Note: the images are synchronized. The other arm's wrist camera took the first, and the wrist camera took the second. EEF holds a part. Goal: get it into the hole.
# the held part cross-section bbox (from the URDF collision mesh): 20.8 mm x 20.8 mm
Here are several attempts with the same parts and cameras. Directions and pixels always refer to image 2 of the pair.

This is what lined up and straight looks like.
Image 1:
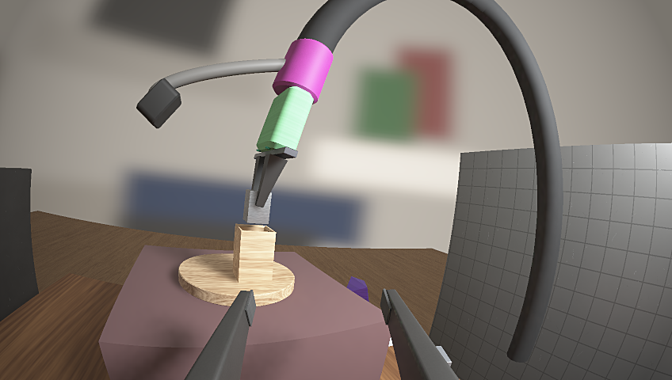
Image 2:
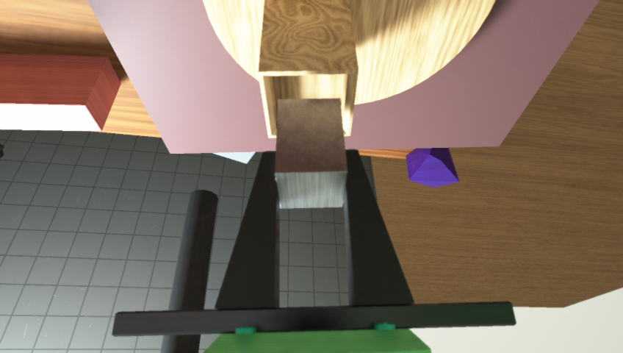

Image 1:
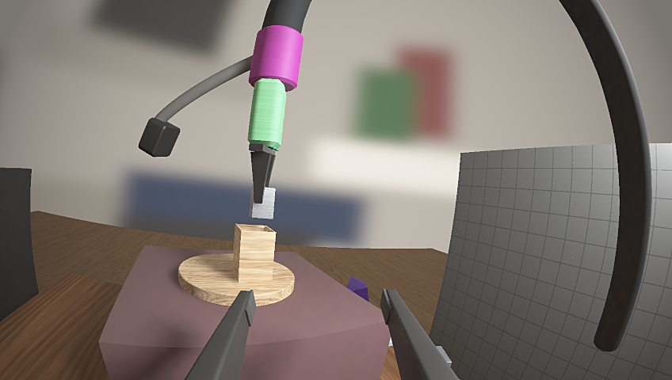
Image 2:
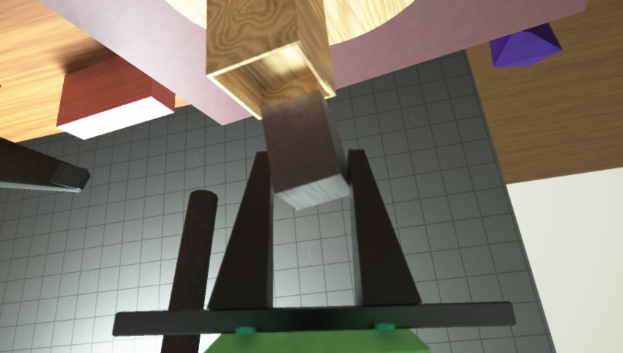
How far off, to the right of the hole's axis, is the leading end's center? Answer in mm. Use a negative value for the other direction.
8
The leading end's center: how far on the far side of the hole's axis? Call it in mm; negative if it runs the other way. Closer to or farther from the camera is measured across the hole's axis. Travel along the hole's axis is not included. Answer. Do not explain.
4
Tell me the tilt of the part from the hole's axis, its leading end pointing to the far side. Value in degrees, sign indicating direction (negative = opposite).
2
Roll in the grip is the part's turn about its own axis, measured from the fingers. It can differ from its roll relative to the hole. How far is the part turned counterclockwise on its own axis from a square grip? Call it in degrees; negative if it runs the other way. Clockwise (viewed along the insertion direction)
18

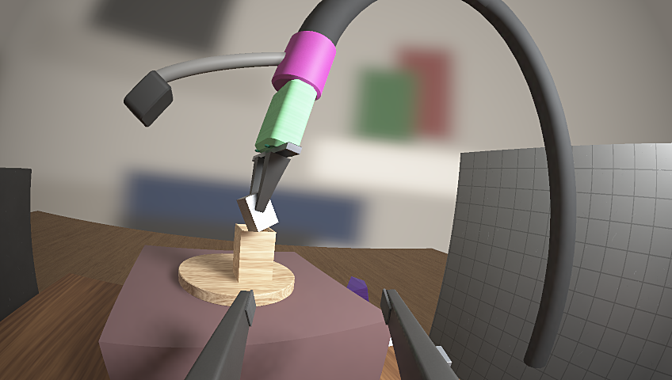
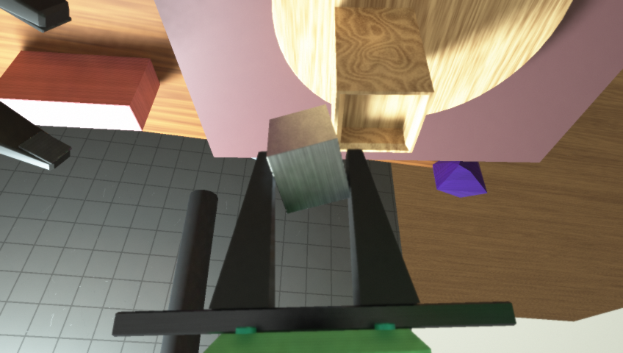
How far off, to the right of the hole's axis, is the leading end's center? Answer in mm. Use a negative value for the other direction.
-27
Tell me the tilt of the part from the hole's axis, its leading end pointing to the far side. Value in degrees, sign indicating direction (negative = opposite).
26
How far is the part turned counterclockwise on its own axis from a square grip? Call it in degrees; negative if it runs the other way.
13

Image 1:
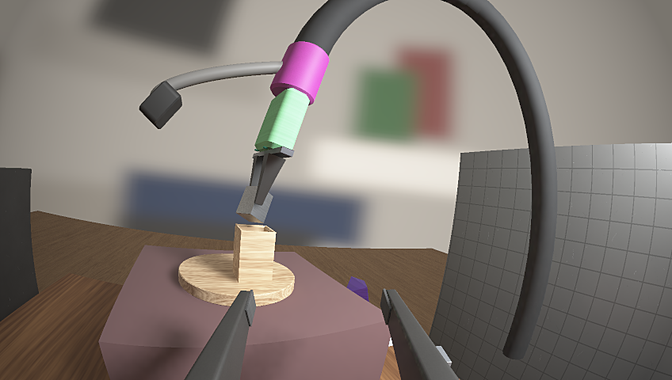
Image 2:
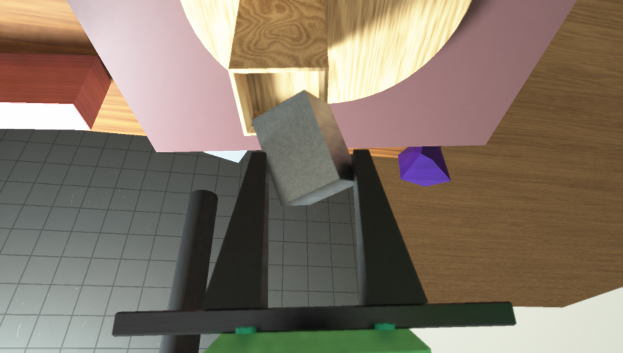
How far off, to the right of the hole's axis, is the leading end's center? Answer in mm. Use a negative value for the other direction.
4
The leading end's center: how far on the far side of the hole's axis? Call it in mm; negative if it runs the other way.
-5
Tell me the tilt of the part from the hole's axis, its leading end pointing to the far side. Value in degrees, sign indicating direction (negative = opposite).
-19
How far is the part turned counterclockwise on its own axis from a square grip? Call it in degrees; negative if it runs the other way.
27

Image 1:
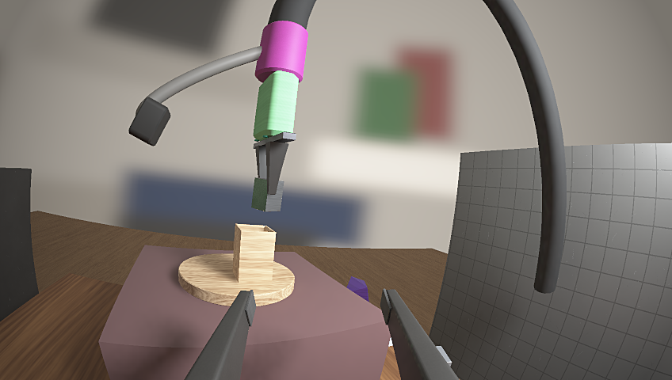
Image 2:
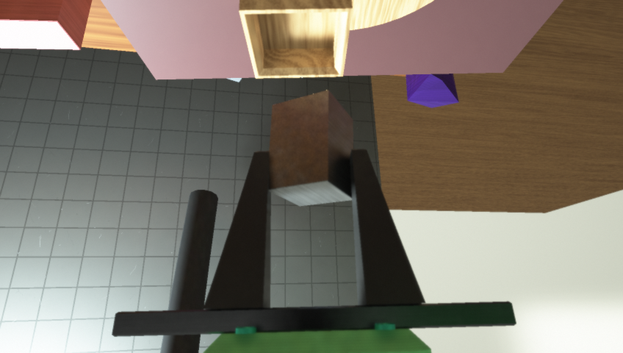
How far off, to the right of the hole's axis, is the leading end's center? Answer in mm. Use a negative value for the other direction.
5
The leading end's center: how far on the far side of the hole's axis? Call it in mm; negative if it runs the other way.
11
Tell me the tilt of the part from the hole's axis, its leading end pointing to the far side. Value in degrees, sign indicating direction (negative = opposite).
0
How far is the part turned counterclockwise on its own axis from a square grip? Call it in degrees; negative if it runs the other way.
28
